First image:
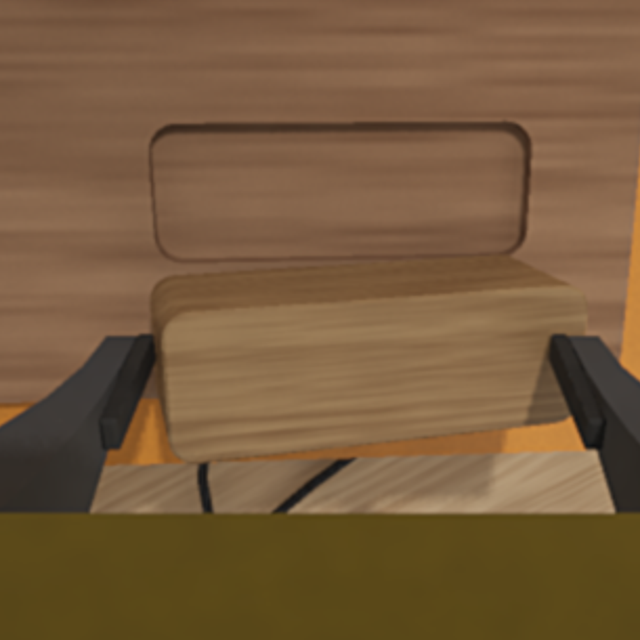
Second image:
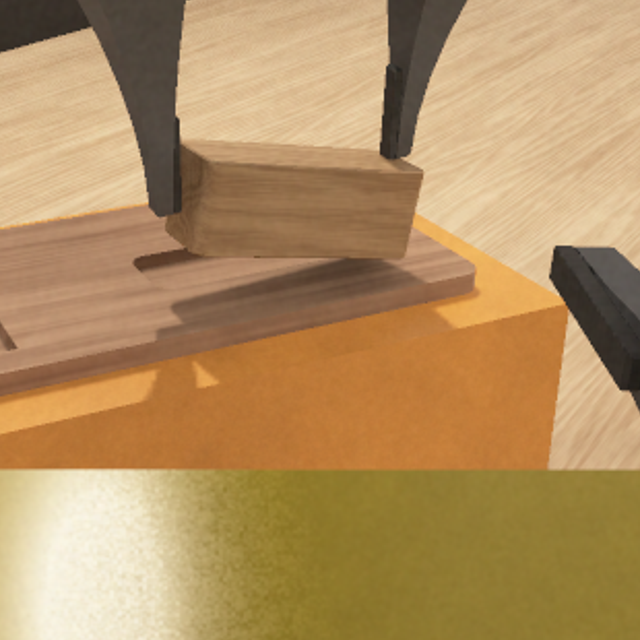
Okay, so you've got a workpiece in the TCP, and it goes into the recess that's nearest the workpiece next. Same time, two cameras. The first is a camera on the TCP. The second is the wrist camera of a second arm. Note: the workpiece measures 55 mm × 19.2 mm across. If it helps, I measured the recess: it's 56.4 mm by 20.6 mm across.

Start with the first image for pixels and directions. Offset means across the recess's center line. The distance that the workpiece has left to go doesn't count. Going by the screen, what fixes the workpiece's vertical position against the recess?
Bring it higher
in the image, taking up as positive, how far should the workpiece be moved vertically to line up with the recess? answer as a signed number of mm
+18 mm
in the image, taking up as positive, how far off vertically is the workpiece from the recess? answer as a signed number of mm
-18 mm
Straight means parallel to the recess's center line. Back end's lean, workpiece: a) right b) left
a
